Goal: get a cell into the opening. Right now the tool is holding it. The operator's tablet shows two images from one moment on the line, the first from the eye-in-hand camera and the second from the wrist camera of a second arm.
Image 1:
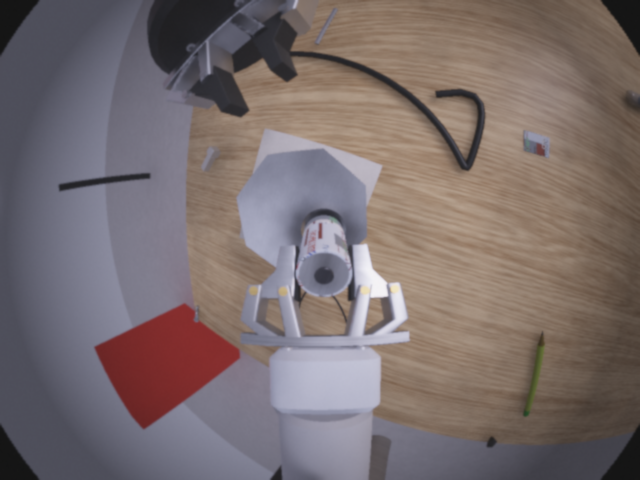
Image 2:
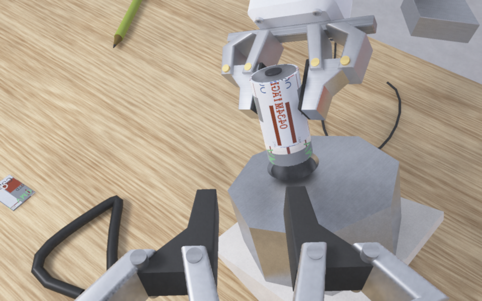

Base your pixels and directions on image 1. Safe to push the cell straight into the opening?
Yes. It's lined up and straight, so slide it straight in.
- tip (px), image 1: [323, 234]
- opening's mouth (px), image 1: [323, 230]
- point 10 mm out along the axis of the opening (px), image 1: [323, 235]
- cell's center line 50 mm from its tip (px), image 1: [324, 275]
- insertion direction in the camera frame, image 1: [0.01, -0.40, 0.92]
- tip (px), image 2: [290, 153]
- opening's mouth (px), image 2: [292, 164]
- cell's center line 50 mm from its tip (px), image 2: [273, 72]
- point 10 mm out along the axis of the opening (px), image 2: [289, 150]
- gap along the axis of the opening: 7 mm
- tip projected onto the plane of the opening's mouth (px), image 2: [292, 164]
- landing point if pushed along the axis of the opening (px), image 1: [323, 230]
